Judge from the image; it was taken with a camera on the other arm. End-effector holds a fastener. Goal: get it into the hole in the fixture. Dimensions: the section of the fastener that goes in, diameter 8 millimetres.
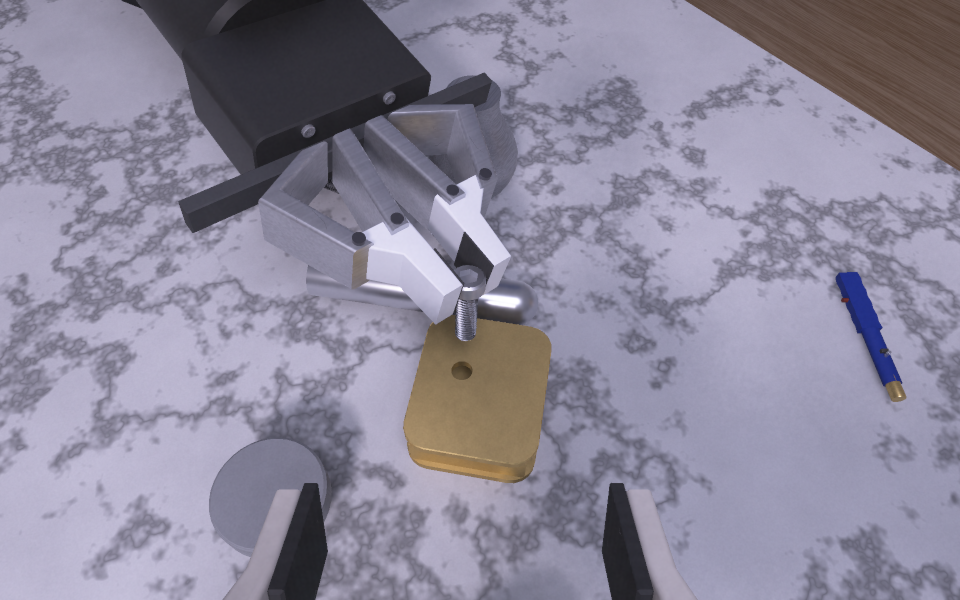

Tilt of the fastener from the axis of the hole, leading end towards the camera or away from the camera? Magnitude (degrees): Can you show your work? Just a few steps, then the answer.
Leading end at (465, 333)
30 mm back along its center line: (468, 278)
If it were straight, that would be at (464, 287)
The difference has a component of 9.6 px away from the camera
At about 2.38 px/mm, that's 9.6 / 2.38 = 4.0 mm
Its top leans asin(4.0 / 30) = 8° that way, so its leading end points towards the camera
=> 8 deg towards

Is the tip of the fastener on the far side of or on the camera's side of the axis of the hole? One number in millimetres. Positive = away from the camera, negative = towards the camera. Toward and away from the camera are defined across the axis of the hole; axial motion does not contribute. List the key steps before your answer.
Leading end at (465, 333), hole at (461, 370)
Gap along the axis ≈ 25.1 mm
Pushed straight in, it lands at (466, 365)
Its miss has a component of 4.9 px away from the camera
Scale that way ≈ 2.17 px/mm
Offset = 4.9 / 2.17 = 2.3 mm
=> 2.3
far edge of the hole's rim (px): (461, 361)
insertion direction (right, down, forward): [-0.01, 0.56, 0.83]
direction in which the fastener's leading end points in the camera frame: [-0.05, 0.67, 0.74]
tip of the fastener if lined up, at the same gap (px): (460, 338)
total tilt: 8 deg
